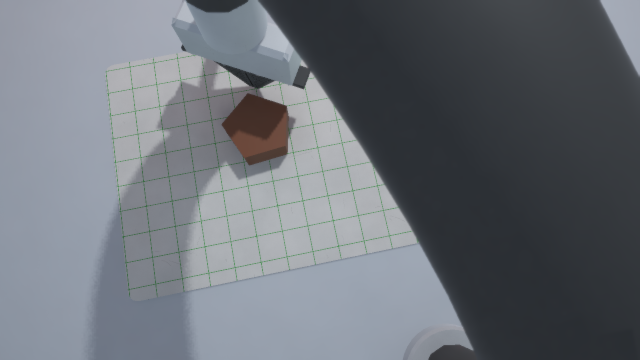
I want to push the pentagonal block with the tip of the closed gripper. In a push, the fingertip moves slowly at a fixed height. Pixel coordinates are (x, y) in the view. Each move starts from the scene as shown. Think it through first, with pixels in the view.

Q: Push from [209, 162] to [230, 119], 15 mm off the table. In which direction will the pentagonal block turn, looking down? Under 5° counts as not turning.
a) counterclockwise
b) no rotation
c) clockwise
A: Center of mass: [259, 130]
Looking along the push, its line passes 32 mm left of the center of mass.
Pushing on the left turns it clockwise.
Answer: c

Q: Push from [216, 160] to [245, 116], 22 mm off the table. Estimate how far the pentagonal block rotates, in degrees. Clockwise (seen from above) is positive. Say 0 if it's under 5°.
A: Center of mass: [259, 130]
Looking along the push, its line passes 19 mm left of the center of mass.
Pushing on the left turns it clockwise.
Answer: 27
